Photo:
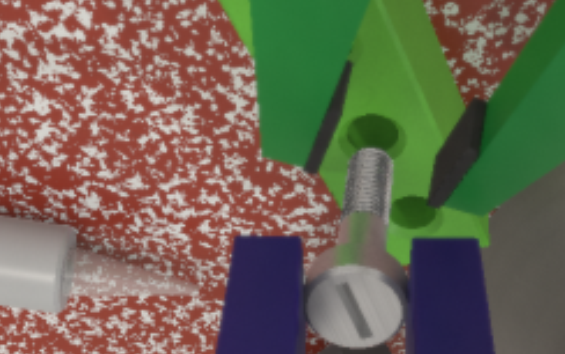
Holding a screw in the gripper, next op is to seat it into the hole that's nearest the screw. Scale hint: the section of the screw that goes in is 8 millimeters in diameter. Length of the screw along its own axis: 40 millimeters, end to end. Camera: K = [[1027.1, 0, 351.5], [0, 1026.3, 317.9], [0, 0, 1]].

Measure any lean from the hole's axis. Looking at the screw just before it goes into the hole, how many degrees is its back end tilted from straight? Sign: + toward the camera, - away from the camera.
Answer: +13°
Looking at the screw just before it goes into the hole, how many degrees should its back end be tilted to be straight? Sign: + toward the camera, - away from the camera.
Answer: -13°
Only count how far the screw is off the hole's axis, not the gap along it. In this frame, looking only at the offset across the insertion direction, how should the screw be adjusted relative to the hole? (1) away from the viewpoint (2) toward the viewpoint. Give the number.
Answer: 2
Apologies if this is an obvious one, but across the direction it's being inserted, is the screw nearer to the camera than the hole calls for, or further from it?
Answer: further
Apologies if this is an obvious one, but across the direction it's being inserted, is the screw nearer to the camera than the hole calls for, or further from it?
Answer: further
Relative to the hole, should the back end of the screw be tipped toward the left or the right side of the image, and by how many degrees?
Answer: Toward the right side, 2 degrees
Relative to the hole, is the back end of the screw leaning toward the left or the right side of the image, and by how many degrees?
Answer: Toward the left side, 2 degrees
